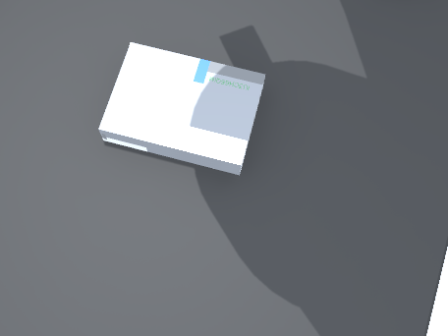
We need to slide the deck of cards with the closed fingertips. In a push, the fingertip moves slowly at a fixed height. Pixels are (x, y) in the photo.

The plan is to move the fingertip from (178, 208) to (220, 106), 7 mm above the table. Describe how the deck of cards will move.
It slides, and turns counterclockwise by about 45° (seen from above).
